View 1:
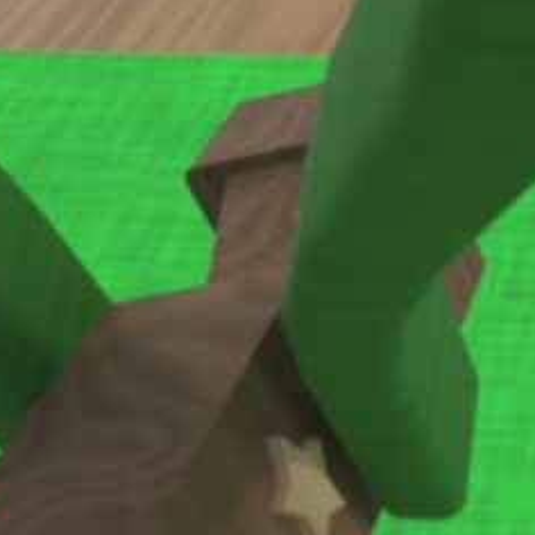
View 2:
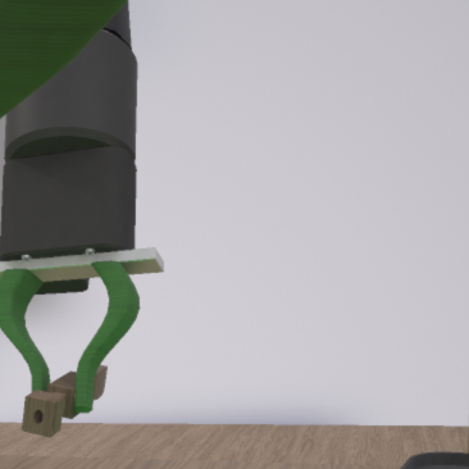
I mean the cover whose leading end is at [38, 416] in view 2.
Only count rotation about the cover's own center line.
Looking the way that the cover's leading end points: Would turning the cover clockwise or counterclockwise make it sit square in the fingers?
Clockwise

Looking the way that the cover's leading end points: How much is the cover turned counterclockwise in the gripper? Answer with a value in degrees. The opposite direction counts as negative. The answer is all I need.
13

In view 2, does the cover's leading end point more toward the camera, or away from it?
Toward
